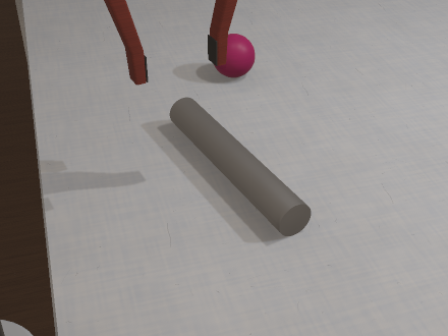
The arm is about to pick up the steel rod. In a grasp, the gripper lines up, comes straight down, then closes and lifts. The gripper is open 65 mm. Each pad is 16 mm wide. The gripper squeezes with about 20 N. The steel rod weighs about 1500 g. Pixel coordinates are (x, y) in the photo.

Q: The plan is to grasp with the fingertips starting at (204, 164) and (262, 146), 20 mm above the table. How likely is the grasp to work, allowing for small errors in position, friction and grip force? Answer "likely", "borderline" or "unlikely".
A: borderline
